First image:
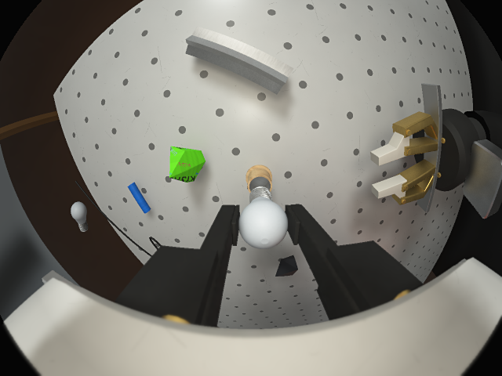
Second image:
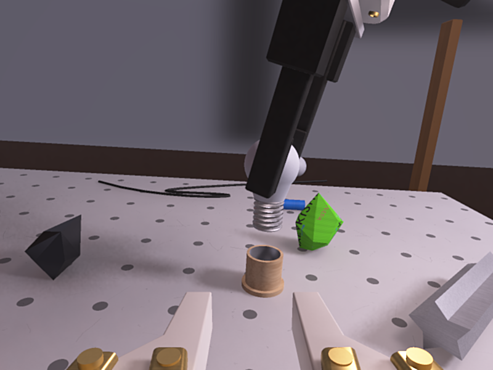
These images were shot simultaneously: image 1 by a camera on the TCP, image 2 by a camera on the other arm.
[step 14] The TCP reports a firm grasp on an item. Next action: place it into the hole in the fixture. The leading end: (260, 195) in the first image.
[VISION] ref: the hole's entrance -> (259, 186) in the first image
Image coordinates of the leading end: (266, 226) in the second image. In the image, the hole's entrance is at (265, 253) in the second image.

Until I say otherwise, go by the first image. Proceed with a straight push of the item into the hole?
Yes. It's lined up and straight, so push it straight in.
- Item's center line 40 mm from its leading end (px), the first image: (263, 229)
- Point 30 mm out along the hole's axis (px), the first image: (261, 205)
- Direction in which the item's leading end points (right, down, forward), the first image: [0.00, -0.44, 0.90]
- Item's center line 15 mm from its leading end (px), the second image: (268, 201)
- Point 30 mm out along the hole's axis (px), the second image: (268, 203)
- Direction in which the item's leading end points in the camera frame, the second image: [-0.05, 0.96, 0.27]
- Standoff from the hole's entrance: 1.63 cm
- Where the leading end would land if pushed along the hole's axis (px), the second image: (264, 252)
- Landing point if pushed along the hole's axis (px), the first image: (259, 186)
